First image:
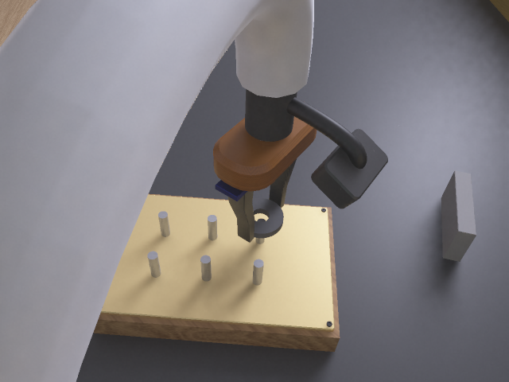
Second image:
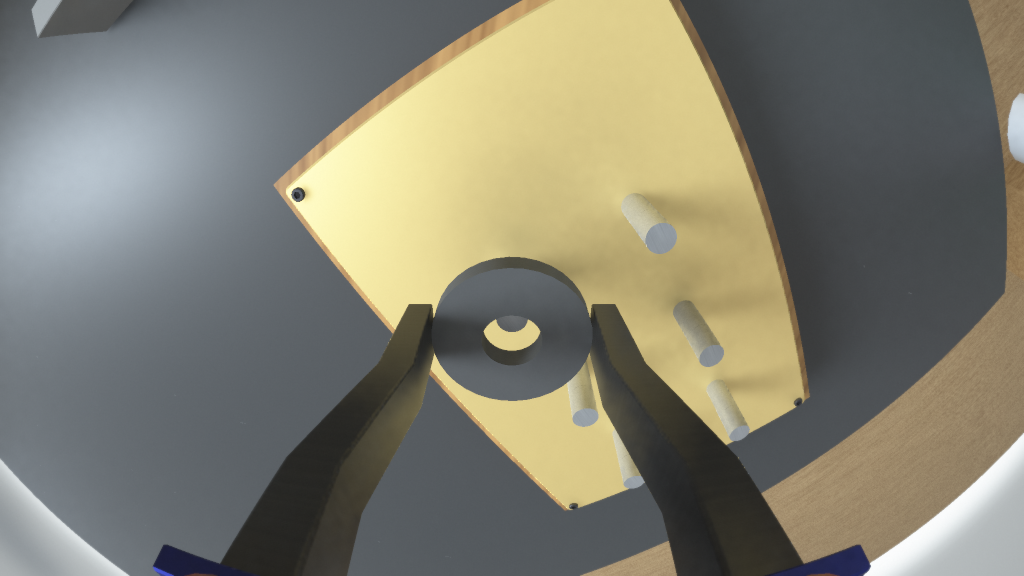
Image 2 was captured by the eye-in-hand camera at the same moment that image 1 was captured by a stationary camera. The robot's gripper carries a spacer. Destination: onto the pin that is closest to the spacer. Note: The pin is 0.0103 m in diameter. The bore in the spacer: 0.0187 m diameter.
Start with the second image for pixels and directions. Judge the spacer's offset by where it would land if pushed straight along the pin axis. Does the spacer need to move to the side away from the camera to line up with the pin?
No
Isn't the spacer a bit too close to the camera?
No
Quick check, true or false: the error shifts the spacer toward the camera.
False
